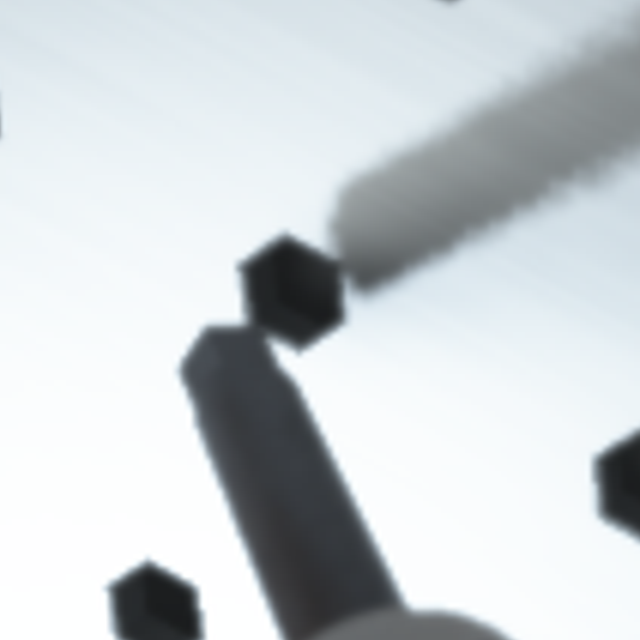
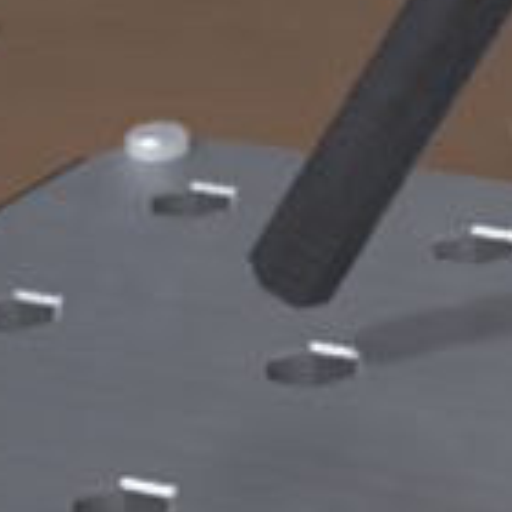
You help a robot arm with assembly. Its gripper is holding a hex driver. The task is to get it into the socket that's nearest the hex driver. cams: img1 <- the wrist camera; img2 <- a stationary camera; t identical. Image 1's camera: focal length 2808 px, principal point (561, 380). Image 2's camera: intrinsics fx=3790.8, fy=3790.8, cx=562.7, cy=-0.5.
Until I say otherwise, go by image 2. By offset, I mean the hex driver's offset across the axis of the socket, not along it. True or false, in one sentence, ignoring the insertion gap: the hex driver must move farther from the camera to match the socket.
True, it must move farther from the camera.

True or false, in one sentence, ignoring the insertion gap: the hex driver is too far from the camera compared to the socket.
False, it is not too far from the camera.

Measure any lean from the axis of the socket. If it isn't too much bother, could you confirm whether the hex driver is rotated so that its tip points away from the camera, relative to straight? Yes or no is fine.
Yes

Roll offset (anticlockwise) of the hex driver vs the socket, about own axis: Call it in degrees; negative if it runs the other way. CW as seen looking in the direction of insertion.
20

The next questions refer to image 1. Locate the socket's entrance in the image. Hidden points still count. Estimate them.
(291, 293)

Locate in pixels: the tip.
(228, 365)

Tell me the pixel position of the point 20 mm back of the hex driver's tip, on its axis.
(270, 459)

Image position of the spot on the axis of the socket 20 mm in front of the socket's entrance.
(192, 359)

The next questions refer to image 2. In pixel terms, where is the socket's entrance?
(311, 365)

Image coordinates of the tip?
(285, 284)

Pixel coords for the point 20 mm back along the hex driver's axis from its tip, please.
(391, 113)

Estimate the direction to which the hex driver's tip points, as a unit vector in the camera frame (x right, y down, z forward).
[-0.50, 0.79, 0.35]

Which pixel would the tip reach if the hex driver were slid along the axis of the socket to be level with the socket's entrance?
(290, 380)

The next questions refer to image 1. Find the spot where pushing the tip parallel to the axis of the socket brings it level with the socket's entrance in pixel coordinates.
(274, 333)
